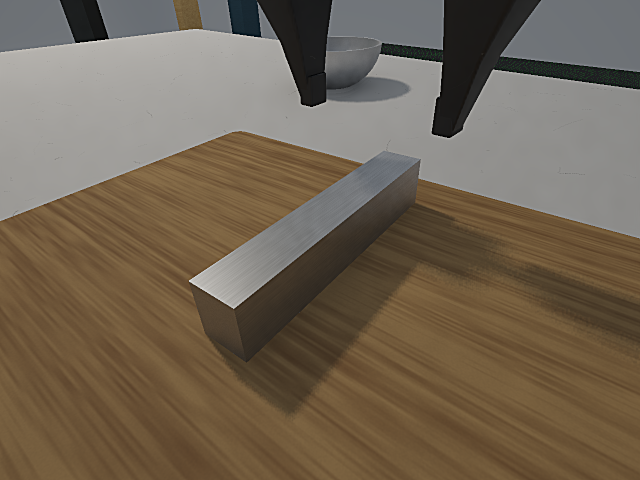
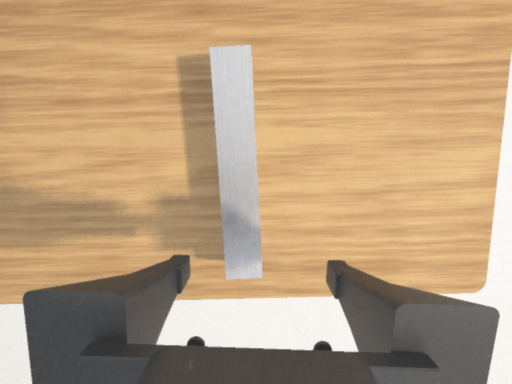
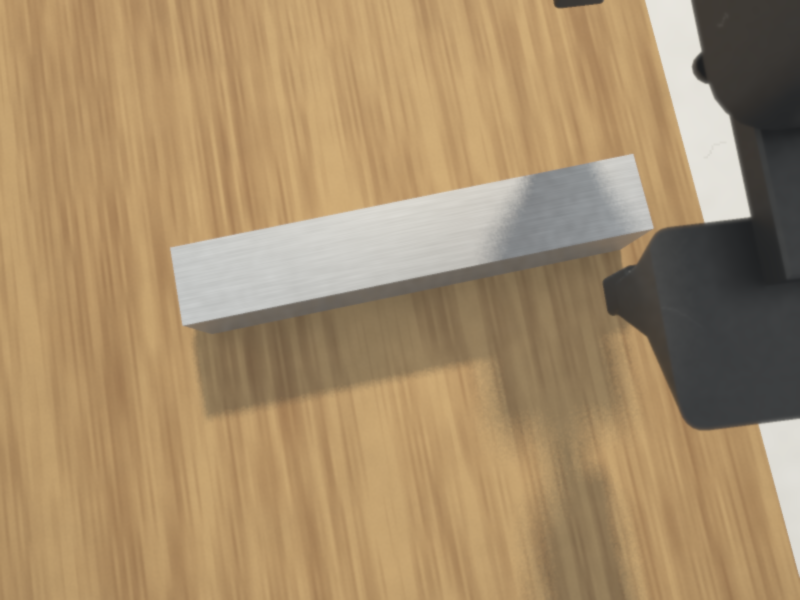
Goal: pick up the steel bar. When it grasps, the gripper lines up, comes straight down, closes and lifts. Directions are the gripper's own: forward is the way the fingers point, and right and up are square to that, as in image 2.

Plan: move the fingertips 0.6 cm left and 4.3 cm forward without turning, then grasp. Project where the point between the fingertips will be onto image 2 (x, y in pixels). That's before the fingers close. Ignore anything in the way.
(249, 240)

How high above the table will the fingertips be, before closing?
1.0 cm

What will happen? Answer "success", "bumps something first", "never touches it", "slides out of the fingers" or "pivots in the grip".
pivots in the grip
